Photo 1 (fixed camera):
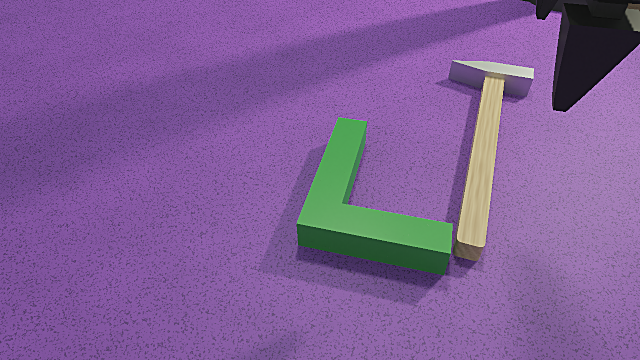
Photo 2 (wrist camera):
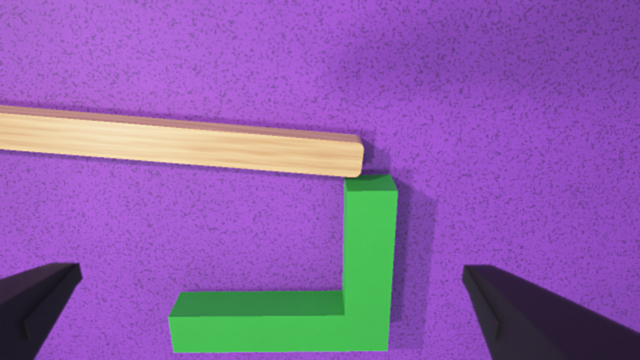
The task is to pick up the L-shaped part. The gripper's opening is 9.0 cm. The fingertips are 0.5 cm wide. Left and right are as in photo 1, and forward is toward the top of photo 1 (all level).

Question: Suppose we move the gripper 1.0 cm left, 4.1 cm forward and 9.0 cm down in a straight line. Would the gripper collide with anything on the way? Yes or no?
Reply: No
